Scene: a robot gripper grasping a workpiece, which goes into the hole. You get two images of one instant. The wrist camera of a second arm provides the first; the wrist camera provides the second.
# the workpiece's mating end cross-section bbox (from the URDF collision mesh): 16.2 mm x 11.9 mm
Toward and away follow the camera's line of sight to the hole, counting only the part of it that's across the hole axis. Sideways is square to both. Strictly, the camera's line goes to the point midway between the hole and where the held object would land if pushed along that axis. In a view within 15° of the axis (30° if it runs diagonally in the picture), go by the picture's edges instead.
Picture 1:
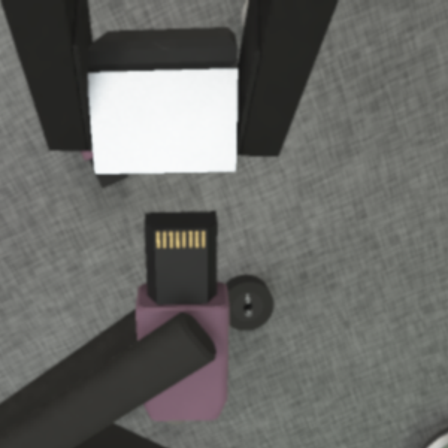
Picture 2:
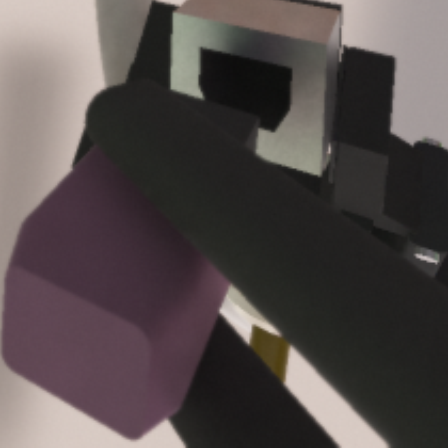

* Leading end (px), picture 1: (180, 220)
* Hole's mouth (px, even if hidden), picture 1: (168, 157)
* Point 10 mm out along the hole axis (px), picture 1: (169, 203)
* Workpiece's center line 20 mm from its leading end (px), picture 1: (182, 302)
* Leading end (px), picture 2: (208, 134)
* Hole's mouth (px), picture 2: (243, 90)
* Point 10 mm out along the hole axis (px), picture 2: (228, 114)
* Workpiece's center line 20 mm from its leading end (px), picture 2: (167, 198)
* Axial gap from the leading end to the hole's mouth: 0.013 m
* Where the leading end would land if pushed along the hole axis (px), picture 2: (229, 102)
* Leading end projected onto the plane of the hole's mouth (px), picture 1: (179, 160)
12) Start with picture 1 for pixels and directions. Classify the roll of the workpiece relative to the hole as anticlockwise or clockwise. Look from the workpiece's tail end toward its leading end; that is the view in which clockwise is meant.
Clockwise
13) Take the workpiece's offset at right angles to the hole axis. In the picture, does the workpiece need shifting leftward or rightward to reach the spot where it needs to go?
It needs shifting leftward.
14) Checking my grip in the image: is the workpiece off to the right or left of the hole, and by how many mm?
Right, 2 mm
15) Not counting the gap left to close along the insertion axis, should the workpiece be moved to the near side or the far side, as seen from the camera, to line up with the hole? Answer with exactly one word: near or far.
far
